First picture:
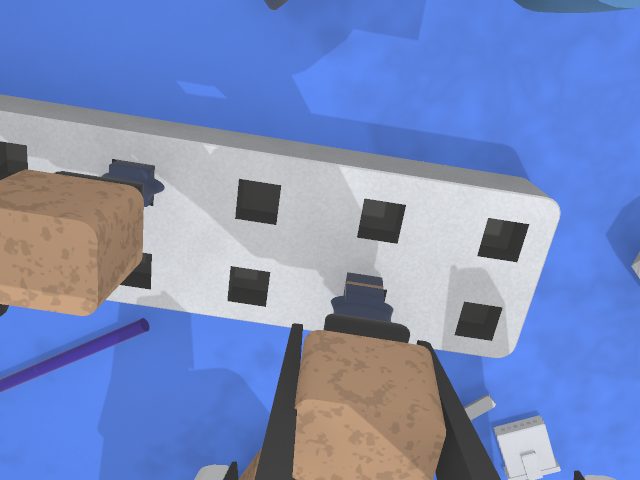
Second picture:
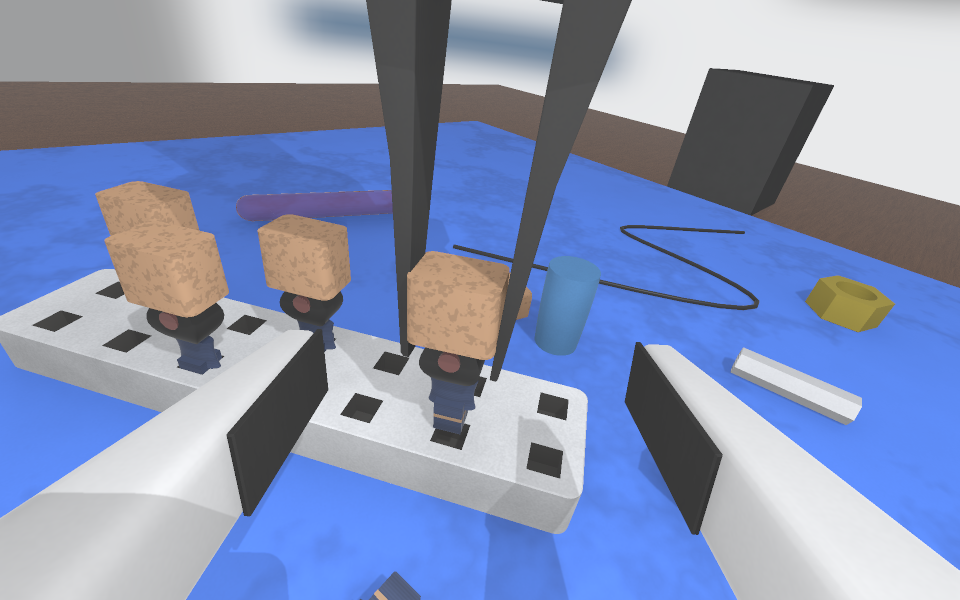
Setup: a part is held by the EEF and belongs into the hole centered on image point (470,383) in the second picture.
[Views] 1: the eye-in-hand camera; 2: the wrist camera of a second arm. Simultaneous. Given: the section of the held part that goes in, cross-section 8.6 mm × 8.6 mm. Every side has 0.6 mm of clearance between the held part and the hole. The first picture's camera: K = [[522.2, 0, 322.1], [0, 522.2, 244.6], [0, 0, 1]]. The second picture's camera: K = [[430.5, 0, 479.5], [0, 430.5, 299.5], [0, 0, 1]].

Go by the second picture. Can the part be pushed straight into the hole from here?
No. Move the part 0.48 cm to the right and 1.76 cm further from the camera. Then push it straight in.

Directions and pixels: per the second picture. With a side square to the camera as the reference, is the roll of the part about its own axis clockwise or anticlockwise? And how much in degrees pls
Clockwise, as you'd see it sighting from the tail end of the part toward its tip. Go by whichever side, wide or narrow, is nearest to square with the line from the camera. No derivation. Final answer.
14° clockwise

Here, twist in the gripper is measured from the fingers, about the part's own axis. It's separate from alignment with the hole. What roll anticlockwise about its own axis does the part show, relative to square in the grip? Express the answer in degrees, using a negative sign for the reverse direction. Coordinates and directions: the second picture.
1
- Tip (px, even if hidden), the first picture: (361,289)
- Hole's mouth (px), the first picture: (381,221)
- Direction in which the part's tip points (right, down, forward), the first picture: [0.06, -0.38, 0.92]
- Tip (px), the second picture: (450,421)
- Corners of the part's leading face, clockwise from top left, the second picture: (442,408), (466,414), (459,434), (434,427)
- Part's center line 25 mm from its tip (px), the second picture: (454,360)
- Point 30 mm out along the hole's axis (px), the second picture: (479,313)
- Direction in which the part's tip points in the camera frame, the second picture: [-0.08, 0.83, 0.55]
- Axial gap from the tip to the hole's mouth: 0.03 cm
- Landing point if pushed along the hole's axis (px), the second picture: (450,421)
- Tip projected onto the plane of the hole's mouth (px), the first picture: (361,289)
